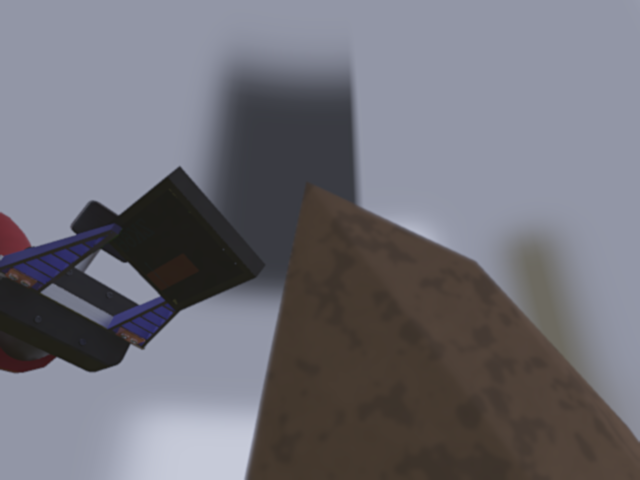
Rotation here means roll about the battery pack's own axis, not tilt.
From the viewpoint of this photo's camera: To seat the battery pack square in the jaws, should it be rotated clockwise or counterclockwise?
counterclockwise

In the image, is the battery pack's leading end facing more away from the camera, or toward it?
toward
